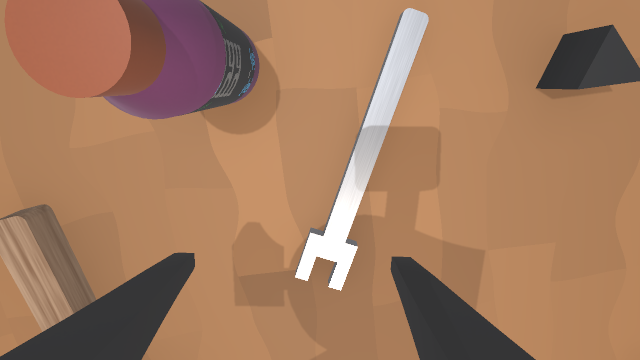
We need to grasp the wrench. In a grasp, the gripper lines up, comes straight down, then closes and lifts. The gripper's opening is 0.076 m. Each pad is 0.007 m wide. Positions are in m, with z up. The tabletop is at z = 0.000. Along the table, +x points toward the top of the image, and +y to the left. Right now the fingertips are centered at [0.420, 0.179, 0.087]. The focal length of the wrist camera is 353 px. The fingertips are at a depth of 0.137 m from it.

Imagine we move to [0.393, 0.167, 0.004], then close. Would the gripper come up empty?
No
